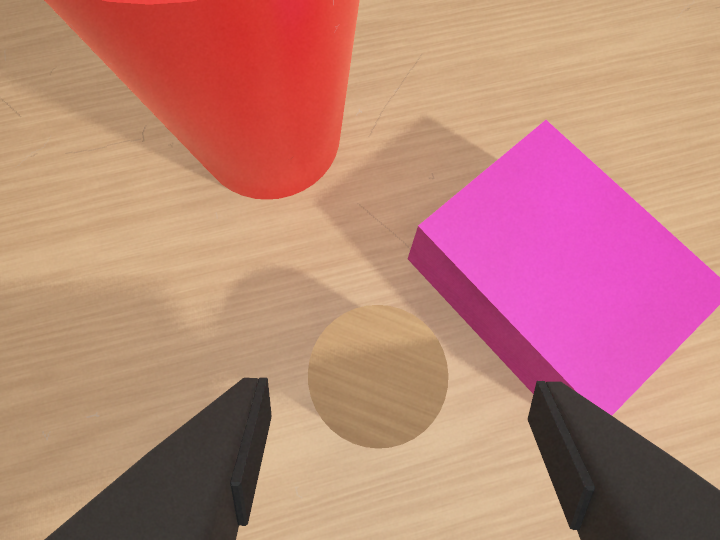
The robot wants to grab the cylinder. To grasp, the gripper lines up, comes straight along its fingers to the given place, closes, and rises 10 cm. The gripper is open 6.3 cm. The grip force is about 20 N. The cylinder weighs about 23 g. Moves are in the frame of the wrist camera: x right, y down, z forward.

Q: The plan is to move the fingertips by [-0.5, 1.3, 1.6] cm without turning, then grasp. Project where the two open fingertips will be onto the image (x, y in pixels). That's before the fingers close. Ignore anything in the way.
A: [263, 430] and [494, 433]

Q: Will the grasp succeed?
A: No
